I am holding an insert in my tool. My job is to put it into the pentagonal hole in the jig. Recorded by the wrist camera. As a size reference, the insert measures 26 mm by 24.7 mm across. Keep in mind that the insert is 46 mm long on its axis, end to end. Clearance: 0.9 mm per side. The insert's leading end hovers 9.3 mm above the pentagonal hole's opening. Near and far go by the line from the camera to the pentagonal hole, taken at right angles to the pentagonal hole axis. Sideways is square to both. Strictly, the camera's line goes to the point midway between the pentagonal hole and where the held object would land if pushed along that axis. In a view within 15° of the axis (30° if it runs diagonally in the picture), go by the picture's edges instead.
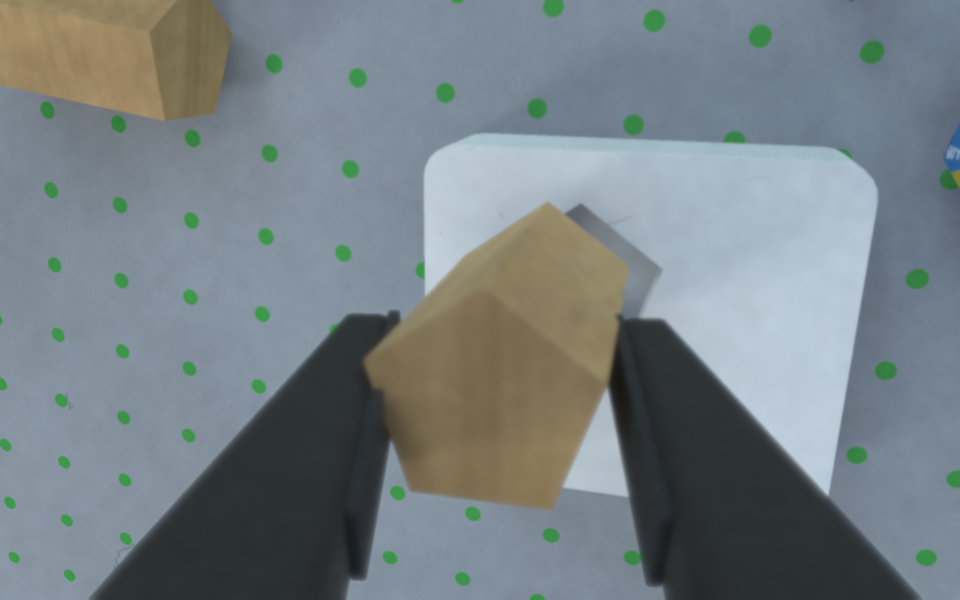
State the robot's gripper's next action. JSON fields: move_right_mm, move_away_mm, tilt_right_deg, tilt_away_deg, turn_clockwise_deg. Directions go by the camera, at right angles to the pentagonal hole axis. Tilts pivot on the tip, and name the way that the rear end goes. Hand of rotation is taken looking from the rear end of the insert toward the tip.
{"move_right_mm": 4.8, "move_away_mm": 1.0, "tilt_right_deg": -2, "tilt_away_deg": 1, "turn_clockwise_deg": 0}
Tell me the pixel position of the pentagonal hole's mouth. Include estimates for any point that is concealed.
(576, 288)
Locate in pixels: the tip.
(544, 285)
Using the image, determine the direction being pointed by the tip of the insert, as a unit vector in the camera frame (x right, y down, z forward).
[0.22, -0.30, 0.93]
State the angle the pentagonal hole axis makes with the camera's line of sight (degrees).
18.6°
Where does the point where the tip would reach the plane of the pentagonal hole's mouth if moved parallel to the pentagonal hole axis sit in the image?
(554, 270)
